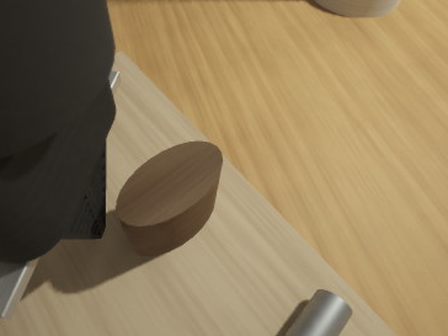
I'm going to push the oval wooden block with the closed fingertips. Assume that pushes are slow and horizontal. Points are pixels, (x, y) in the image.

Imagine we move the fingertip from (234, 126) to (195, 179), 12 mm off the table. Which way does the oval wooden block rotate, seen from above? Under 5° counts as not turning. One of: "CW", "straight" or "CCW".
straight
